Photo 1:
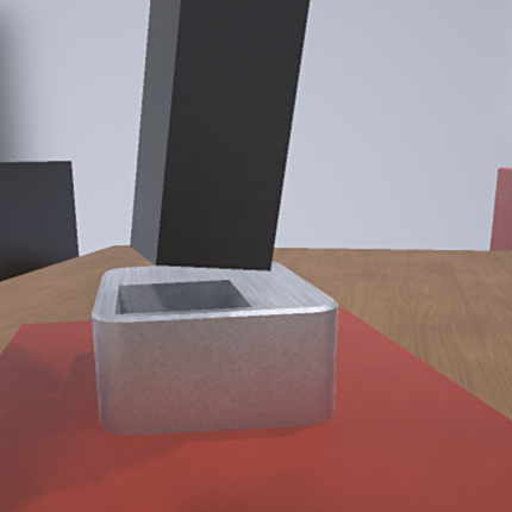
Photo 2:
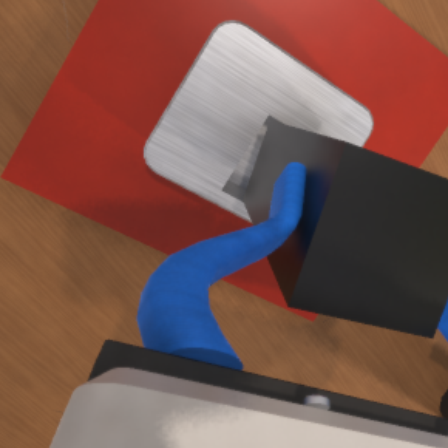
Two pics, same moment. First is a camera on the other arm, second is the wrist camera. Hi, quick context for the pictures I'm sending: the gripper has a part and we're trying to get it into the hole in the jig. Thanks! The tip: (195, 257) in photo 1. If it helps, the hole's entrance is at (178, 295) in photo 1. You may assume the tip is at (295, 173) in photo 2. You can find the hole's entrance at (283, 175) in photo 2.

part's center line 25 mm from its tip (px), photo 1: (202, 189)
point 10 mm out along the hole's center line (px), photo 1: (177, 269)
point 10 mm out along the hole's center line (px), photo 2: (285, 180)
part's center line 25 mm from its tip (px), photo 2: (306, 181)
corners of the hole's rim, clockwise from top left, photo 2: (269, 114), (343, 160), (296, 230), (221, 190)
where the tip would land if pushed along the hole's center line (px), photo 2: (292, 166)
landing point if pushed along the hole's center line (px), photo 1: (196, 295)

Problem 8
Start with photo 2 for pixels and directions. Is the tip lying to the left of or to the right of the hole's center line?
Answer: right

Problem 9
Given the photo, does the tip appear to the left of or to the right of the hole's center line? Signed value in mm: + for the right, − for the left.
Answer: 6

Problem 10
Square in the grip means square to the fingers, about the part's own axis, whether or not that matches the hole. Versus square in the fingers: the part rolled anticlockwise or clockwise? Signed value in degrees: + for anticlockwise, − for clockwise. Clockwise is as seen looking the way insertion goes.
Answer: 4

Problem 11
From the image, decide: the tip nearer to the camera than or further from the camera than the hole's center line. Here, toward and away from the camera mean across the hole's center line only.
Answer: nearer

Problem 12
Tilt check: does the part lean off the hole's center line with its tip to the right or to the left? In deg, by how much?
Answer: 6° left

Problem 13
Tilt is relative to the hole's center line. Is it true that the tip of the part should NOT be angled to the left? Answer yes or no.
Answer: yes

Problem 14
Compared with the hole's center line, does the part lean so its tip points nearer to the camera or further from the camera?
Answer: further

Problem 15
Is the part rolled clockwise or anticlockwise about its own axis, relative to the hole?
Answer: anticlockwise

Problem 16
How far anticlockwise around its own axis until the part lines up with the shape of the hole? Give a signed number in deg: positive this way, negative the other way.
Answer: -12
